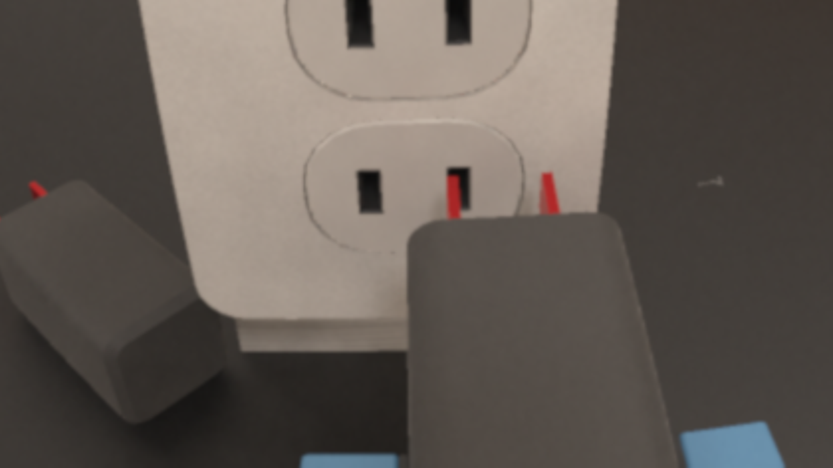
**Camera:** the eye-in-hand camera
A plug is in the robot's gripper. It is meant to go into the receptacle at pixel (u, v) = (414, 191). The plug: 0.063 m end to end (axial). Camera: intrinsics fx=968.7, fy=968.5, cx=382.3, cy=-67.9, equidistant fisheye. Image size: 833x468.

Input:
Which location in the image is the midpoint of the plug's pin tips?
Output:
[498, 190]

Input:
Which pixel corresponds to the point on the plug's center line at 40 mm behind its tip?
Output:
[529, 437]

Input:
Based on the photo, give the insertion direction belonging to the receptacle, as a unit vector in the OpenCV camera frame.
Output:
[0.00, -0.41, 0.91]

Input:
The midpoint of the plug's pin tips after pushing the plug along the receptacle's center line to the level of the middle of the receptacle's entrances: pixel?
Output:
[494, 161]

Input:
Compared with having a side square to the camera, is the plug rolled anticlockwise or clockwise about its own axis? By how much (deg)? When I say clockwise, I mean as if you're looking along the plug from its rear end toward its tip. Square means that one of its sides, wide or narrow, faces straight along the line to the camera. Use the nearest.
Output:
clockwise, 7°

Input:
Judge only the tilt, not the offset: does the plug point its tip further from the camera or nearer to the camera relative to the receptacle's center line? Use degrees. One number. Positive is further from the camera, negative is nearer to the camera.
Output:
-3

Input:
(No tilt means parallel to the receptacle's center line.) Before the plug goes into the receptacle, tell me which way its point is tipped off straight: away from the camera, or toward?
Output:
Toward

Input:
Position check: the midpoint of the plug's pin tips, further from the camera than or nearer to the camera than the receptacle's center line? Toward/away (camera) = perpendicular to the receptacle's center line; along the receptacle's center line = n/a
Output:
nearer

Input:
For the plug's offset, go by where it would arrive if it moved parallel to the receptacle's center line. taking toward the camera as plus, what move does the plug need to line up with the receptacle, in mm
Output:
-4.0 mm

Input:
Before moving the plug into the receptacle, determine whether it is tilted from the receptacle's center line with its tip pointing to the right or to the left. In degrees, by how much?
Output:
0°
